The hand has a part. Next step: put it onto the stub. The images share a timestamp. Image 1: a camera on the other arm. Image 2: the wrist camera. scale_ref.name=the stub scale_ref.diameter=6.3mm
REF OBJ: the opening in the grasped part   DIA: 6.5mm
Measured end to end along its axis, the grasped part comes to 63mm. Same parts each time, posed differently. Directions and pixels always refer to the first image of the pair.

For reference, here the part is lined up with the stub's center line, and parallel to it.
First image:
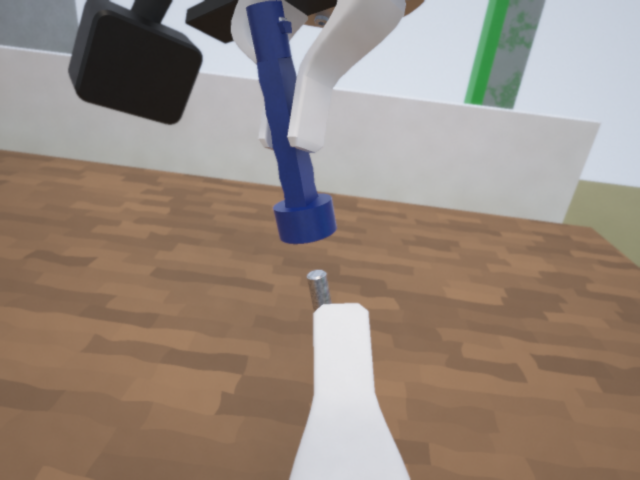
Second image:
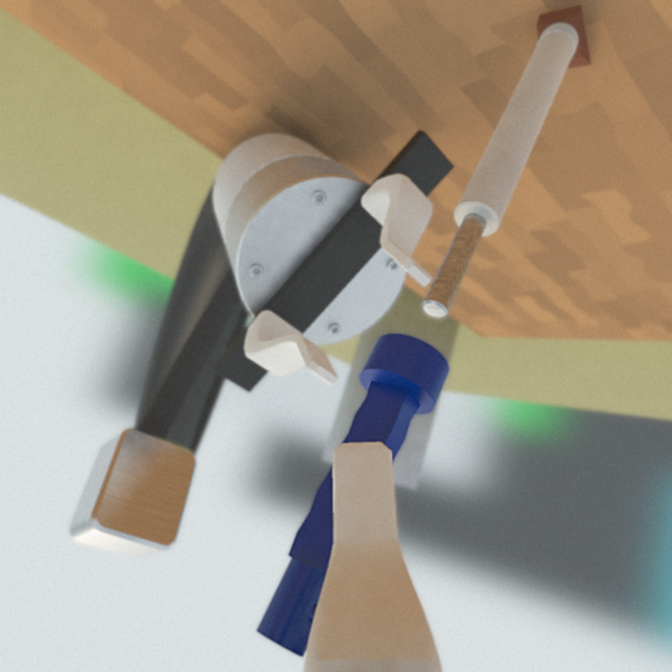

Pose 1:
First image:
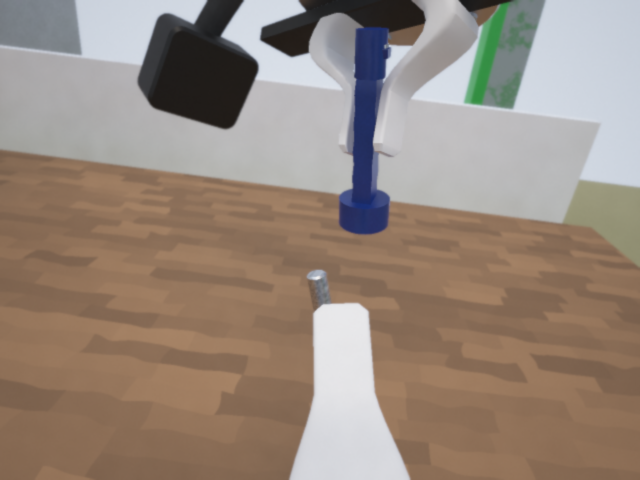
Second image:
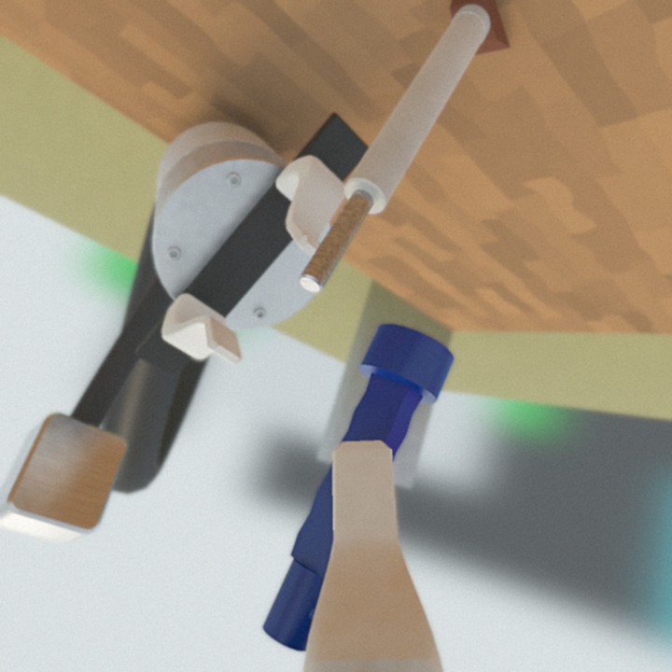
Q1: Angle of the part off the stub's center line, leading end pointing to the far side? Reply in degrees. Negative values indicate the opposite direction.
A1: +10
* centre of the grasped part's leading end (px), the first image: (363, 223)
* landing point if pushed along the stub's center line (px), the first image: (365, 239)

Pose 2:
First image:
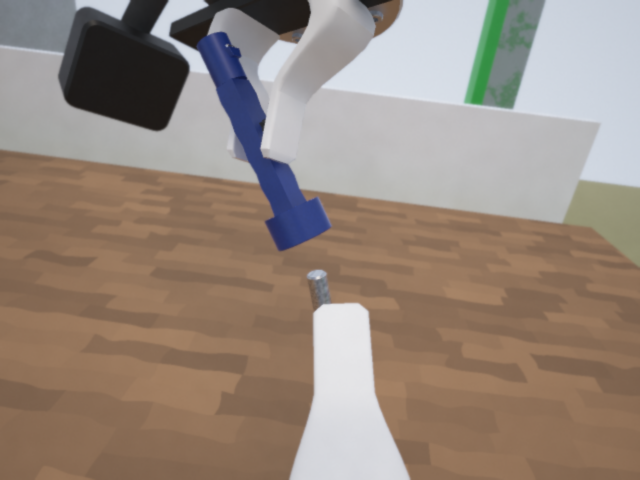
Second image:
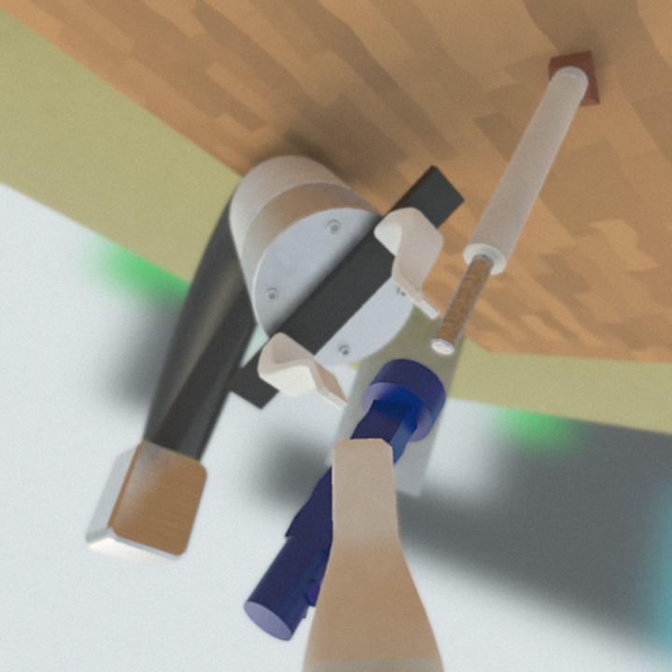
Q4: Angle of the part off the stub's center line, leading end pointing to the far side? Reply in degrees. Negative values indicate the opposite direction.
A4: -15
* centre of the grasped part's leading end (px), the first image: (305, 238)
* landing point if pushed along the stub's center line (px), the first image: (312, 277)

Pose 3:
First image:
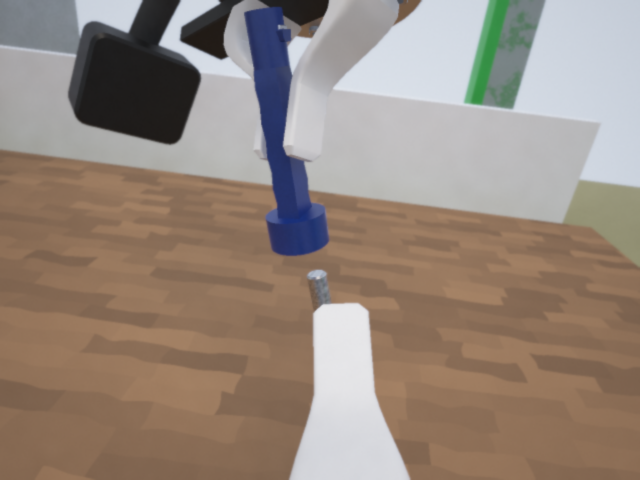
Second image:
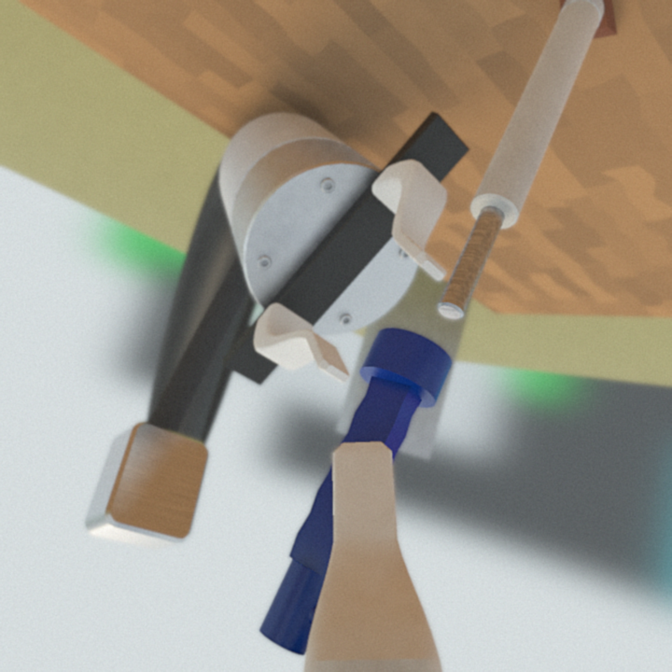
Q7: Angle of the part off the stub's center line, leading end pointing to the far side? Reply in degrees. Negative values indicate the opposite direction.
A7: +3
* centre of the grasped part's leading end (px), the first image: (300, 243)
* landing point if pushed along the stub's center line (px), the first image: (307, 278)

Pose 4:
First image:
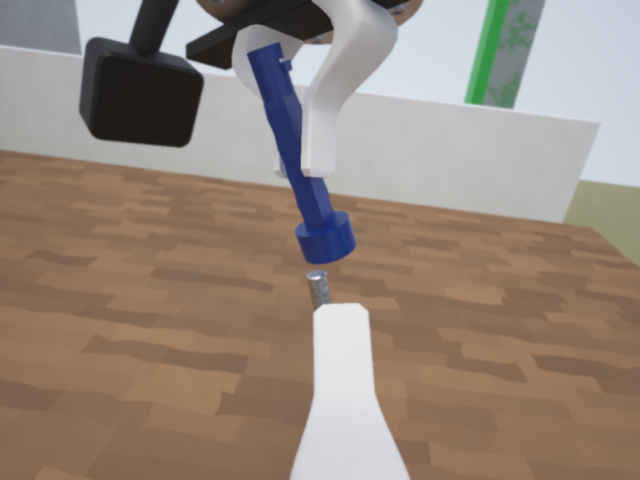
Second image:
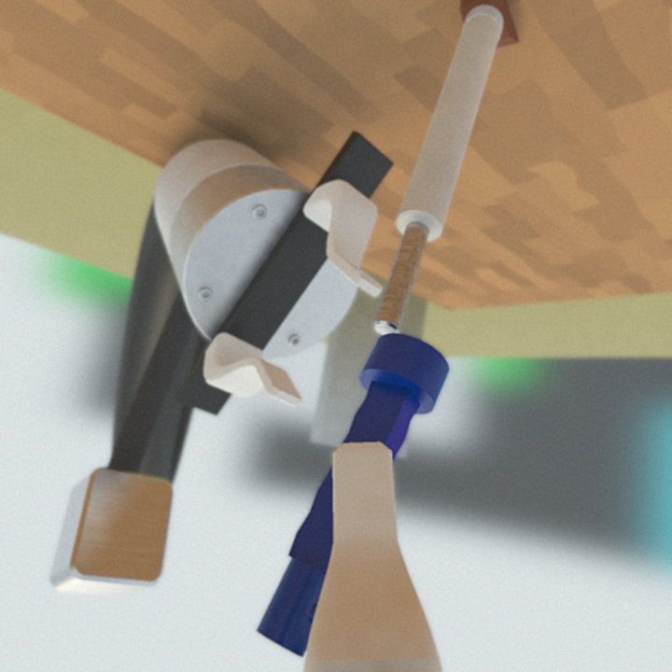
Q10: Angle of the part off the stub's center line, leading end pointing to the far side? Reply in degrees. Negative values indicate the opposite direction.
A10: +3
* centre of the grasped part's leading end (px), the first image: (330, 250)
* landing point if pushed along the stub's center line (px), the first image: (332, 263)

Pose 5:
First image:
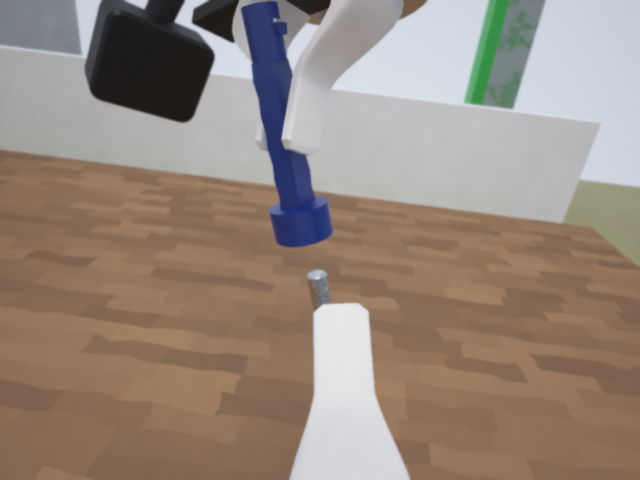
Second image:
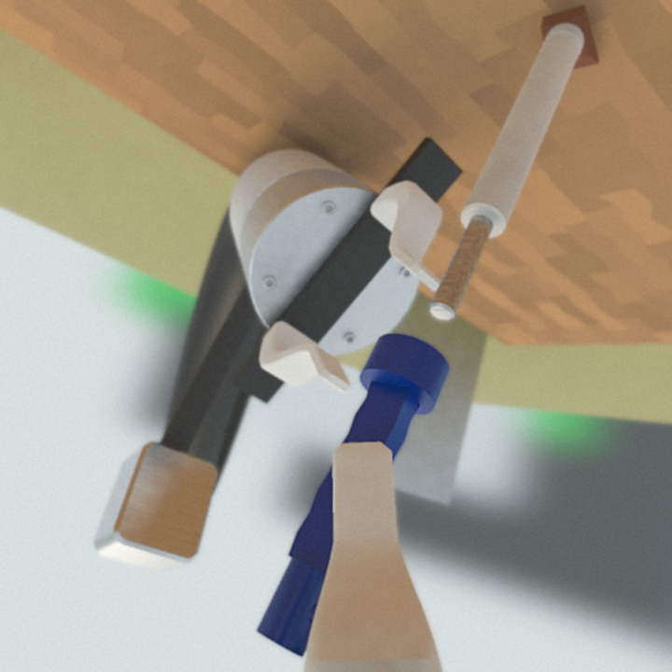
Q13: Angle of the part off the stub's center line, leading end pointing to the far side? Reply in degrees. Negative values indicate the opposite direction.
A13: 0
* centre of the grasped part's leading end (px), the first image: (304, 236)
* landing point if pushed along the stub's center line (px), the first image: (312, 275)
